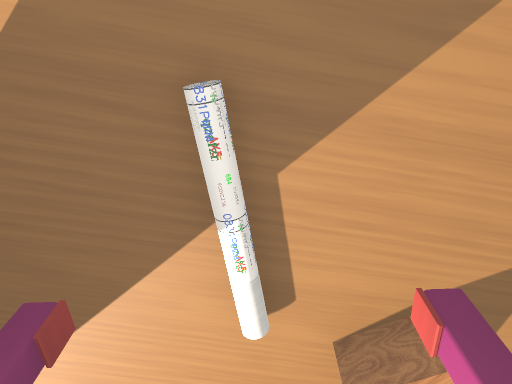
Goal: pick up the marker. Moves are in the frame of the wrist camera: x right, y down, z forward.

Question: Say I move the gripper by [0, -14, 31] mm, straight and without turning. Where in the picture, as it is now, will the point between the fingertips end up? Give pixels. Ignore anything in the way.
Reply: [243, 245]

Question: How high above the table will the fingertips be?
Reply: 44 mm

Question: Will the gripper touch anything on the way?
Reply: No.
